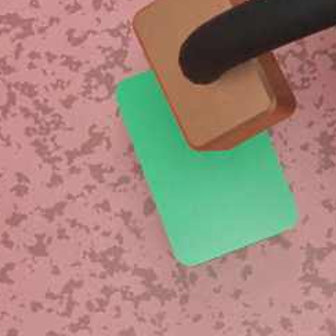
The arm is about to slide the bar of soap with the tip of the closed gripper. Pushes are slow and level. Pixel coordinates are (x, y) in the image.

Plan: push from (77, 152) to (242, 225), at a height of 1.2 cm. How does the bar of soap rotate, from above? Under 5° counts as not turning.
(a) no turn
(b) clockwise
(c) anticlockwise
c
